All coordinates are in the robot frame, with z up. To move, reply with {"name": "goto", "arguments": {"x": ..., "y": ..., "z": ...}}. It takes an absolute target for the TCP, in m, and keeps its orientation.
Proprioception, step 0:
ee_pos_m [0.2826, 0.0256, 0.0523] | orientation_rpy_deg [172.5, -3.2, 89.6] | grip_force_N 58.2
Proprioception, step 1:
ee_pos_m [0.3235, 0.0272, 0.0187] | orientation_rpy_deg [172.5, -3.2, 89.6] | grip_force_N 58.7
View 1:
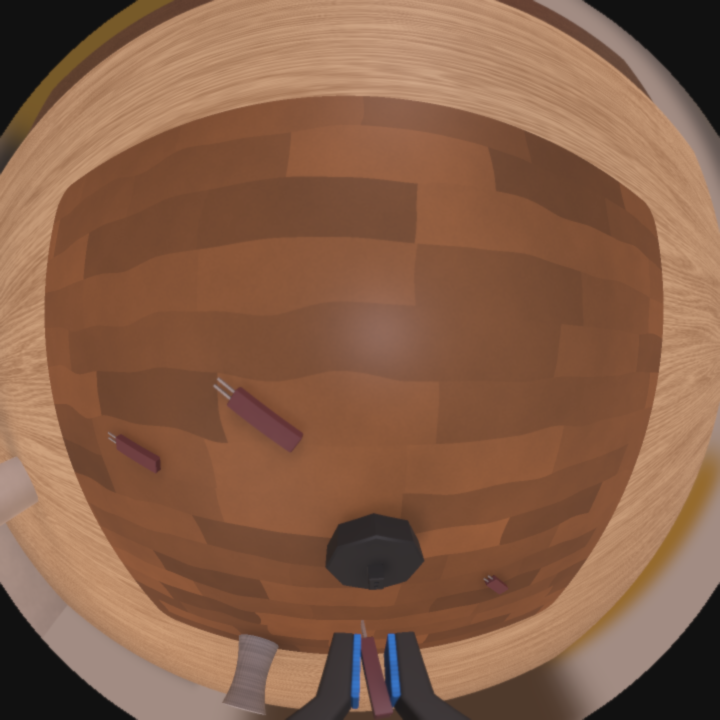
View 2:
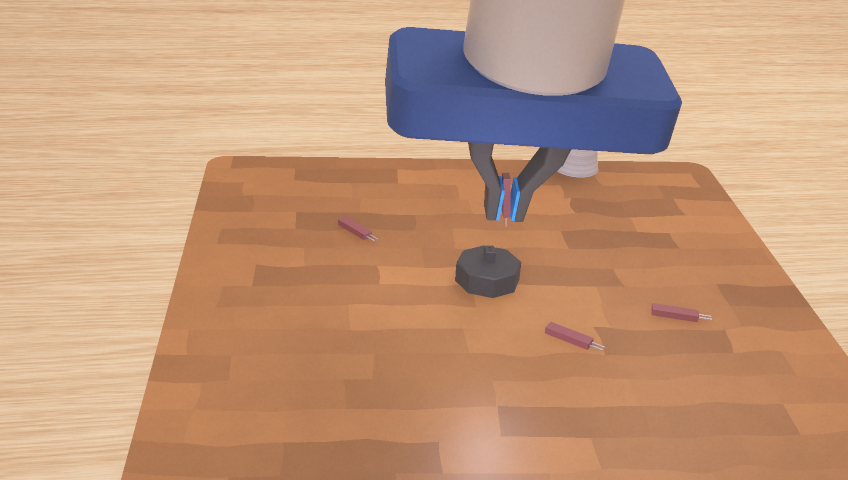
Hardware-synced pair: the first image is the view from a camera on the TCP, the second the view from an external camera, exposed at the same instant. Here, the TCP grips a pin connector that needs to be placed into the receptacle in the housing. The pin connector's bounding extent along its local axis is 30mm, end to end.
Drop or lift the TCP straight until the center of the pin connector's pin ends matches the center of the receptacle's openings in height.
{"name": "goto", "arguments": {"x": 0.3235, "y": 0.0272, "z": 0.0005}}
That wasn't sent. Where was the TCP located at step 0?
[0.2826, 0.0256, 0.0523]
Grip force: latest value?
58.7 N
